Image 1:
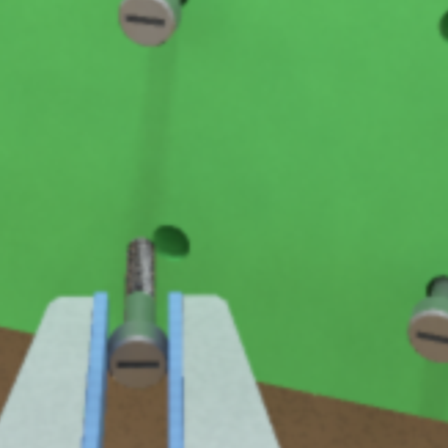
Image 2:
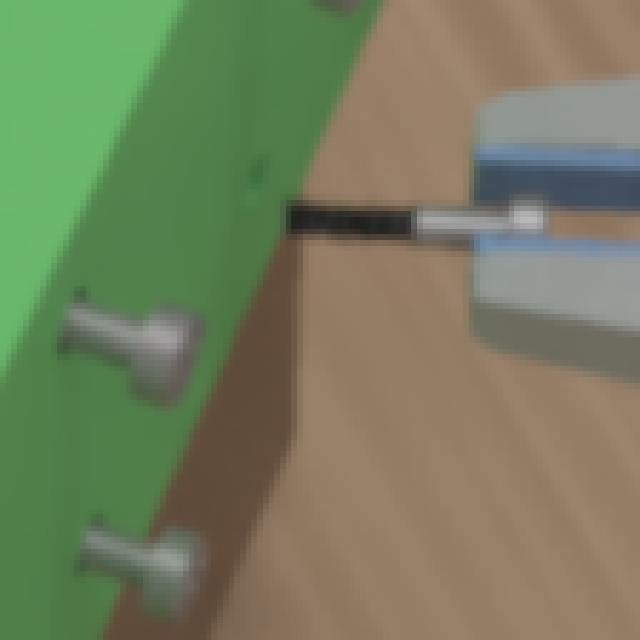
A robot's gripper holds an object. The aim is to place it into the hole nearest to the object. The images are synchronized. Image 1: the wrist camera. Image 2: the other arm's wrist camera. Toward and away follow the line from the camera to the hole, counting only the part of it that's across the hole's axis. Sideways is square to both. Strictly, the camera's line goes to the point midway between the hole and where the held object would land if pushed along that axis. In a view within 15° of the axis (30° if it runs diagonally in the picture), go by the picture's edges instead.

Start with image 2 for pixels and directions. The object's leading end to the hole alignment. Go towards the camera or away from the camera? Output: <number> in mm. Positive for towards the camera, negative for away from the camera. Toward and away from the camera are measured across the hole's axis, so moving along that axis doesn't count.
-1.7

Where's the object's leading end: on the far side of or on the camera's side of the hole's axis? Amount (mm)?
1.7 mm to the camera's side

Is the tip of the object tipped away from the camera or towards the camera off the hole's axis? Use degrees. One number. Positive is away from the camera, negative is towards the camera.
-9.9

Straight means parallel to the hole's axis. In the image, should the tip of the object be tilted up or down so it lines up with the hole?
up
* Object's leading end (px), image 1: (141, 249)
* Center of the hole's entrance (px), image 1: (170, 243)
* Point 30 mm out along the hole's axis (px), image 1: (59, 442)
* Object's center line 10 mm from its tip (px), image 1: (139, 312)
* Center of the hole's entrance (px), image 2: (254, 183)
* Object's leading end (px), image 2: (282, 218)
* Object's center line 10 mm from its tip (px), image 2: (434, 227)
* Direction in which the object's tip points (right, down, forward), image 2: [-1.00, -0.06, -0.02]
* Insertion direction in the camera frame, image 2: [-0.94, -0.30, 0.17]
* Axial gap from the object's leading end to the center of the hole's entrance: 2.8 mm
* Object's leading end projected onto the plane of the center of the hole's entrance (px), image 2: (242, 205)
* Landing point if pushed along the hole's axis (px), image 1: (150, 233)
